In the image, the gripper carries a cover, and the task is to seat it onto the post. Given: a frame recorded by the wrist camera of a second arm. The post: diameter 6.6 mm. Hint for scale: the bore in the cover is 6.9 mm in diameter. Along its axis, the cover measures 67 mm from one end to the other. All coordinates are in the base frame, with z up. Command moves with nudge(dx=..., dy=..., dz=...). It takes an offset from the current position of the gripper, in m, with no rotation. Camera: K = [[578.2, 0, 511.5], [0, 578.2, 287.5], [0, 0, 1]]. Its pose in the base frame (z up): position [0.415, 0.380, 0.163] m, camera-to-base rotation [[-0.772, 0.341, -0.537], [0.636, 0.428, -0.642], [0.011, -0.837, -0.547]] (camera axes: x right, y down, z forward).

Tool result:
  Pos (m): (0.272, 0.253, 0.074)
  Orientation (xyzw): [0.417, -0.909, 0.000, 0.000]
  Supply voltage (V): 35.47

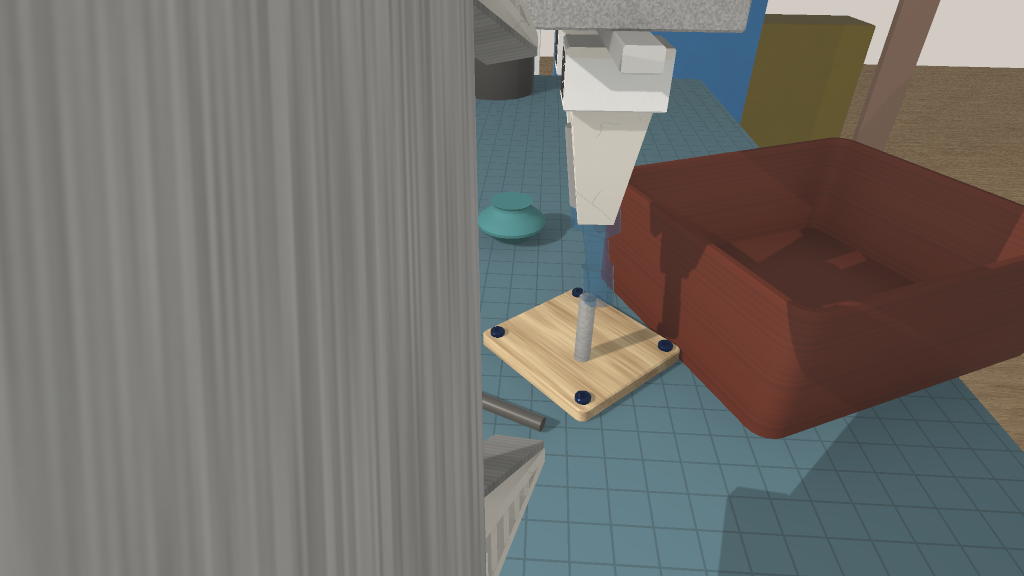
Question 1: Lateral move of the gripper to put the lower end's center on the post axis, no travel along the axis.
nudge(dx=0.000, dy=-0.005, dz=0.000)
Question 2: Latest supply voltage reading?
35.47 V
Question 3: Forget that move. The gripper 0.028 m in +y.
nudge(dx=0.000, dy=0.028, dz=0.000)
